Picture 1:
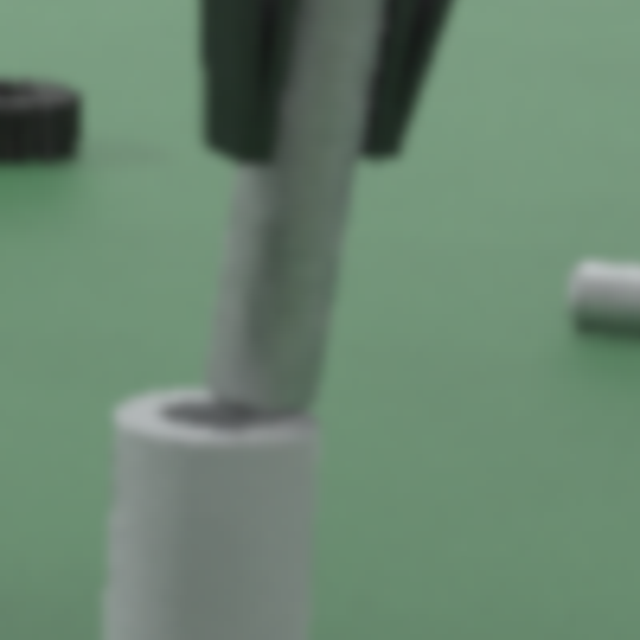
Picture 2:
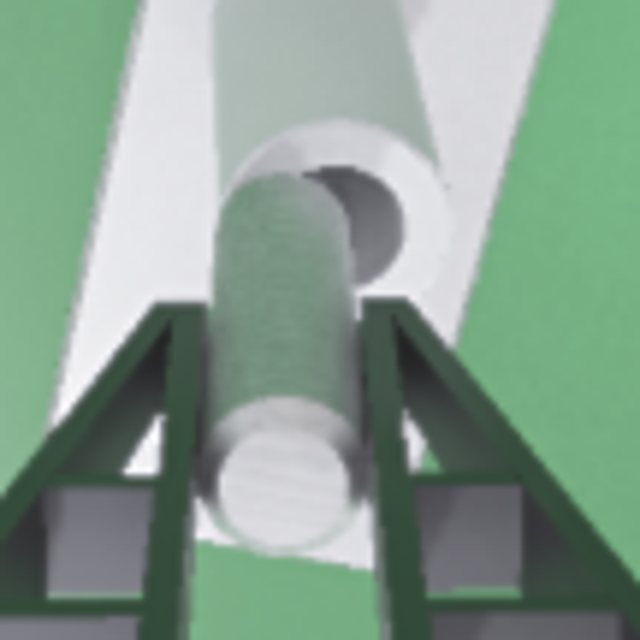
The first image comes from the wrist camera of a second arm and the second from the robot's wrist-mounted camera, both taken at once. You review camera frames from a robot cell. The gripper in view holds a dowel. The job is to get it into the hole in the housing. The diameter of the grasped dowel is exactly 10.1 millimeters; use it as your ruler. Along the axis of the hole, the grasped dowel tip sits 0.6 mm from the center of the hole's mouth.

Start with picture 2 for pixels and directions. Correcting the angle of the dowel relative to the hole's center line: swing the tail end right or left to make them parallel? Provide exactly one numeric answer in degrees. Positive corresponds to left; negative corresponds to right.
-2

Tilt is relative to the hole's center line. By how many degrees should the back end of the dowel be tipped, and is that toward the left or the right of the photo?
2°, toward the right.

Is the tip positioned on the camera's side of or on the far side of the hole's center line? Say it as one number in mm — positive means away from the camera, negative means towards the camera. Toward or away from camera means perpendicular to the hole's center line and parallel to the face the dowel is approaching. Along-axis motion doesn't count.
-0.7

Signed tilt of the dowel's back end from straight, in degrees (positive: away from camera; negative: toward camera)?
-7°

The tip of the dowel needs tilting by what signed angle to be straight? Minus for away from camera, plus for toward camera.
+7°

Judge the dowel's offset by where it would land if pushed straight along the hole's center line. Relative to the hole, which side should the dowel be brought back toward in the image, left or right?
Right

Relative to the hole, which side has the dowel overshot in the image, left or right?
Left
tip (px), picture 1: (258, 404)
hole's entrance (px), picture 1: (218, 415)
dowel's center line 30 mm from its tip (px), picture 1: (312, 68)
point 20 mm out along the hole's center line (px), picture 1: (230, 186)
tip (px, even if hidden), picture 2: (281, 231)
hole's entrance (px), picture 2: (335, 229)
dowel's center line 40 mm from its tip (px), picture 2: (283, 450)
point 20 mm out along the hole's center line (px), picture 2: (353, 356)
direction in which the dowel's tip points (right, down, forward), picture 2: [-0.02, -0.28, 0.96]
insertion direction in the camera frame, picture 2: [-0.05, -0.38, 0.92]
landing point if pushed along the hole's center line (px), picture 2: (281, 228)
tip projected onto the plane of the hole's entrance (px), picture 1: (258, 410)

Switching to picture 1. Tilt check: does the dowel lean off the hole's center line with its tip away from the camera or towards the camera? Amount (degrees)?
away, 4°

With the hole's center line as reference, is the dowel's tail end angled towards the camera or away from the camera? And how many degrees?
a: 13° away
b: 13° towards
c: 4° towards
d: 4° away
c
